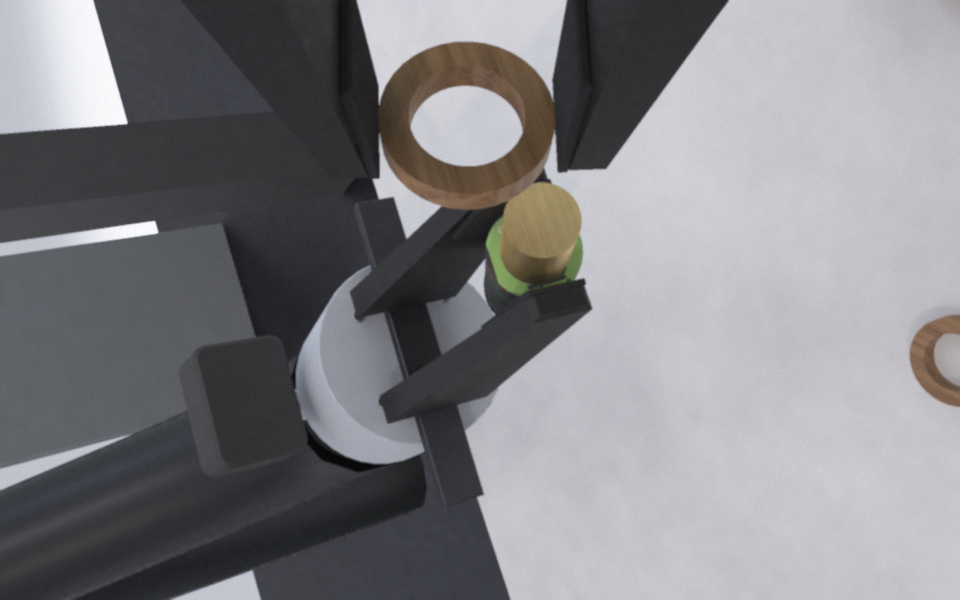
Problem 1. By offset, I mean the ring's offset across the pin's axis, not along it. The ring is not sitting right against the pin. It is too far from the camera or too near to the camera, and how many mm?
Too near to the camera, by 2 mm.
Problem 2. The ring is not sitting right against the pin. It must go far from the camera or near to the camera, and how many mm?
Far from the camera, by 2 mm.
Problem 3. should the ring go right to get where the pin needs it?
yes
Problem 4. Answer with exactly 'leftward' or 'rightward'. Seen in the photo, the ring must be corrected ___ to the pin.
rightward
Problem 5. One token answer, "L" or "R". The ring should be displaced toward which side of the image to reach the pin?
R
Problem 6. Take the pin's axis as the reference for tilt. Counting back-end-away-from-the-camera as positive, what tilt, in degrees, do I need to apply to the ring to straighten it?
-9.2 degrees
